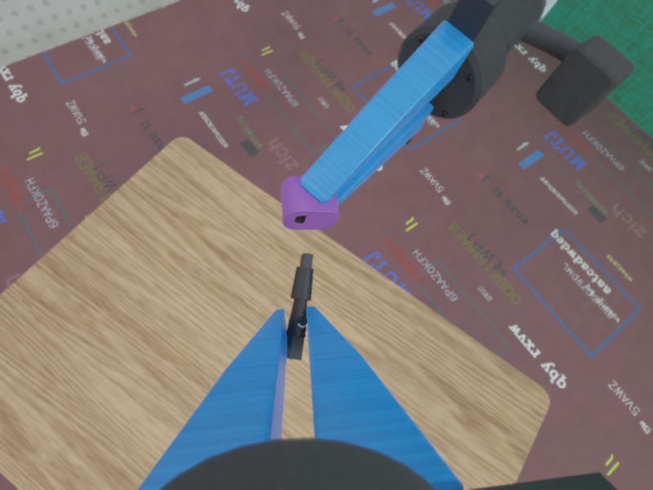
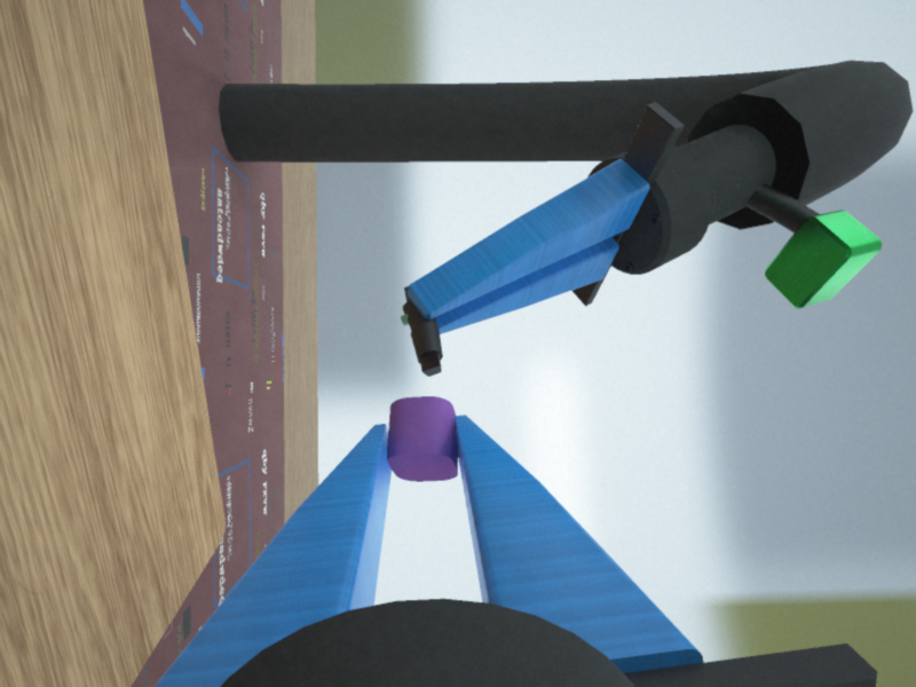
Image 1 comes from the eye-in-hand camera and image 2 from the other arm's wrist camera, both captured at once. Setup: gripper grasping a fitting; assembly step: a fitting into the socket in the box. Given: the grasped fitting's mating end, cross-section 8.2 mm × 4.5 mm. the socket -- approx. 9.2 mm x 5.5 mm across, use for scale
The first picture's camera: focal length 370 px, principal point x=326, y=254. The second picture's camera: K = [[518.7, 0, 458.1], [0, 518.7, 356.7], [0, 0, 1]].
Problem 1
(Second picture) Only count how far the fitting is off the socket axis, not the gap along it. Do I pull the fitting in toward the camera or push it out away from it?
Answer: Push it out away from the camera, 2 mm.

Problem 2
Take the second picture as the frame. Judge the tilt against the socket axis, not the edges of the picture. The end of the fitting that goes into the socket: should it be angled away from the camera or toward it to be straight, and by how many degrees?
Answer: Away from the camera, 13°

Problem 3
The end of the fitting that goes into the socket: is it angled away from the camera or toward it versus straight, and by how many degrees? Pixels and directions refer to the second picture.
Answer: Toward the camera, 13°

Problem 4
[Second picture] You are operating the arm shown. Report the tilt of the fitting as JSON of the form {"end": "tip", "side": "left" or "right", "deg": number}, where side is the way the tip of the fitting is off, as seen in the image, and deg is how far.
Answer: {"end": "tip", "side": "right", "deg": 10}

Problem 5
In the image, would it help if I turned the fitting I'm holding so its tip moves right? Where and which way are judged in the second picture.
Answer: No
